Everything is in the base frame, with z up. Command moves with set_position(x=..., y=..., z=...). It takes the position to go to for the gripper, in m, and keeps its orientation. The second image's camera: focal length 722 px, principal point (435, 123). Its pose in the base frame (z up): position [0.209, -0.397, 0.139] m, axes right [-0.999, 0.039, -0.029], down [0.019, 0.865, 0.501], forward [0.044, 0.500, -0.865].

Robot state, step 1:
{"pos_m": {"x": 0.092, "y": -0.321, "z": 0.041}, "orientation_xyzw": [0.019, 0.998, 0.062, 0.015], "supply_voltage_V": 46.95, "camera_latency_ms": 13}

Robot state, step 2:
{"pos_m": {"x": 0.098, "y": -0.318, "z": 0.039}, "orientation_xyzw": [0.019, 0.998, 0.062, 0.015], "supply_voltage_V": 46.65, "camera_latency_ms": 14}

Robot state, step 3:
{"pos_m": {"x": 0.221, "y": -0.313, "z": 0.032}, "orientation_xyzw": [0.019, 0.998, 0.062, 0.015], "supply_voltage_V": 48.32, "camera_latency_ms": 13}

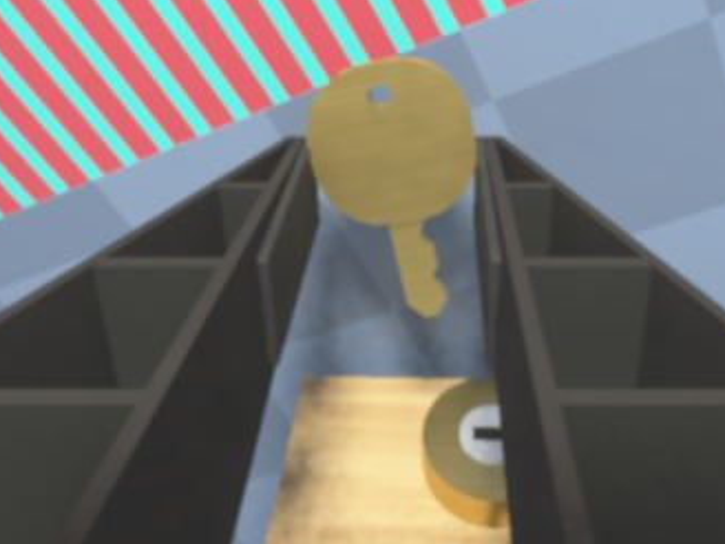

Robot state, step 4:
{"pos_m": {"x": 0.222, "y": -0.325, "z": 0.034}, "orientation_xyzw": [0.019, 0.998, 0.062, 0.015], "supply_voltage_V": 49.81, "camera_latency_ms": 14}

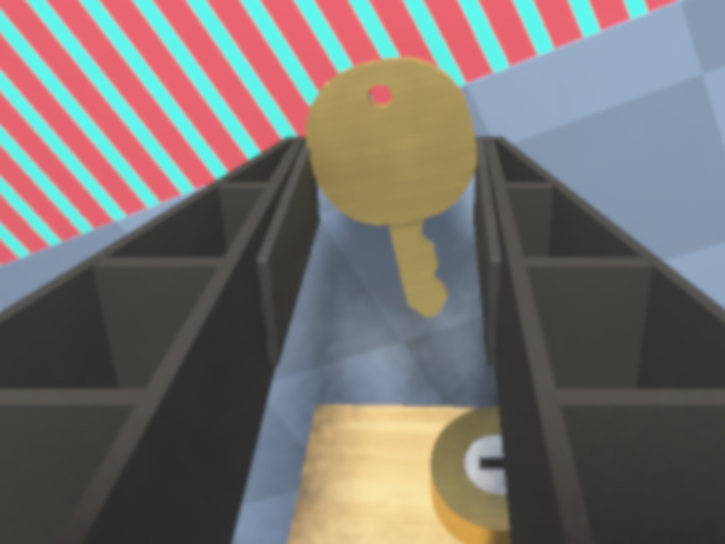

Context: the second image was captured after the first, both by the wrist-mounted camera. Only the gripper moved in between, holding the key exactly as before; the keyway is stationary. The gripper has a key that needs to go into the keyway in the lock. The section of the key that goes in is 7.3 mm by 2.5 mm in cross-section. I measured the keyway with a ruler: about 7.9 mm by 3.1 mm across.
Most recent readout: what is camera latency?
14 ms

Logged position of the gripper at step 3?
{"x": 0.221, "y": -0.313, "z": 0.032}

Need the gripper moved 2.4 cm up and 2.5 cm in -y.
set_position(x=0.222, y=-0.350, z=0.058)
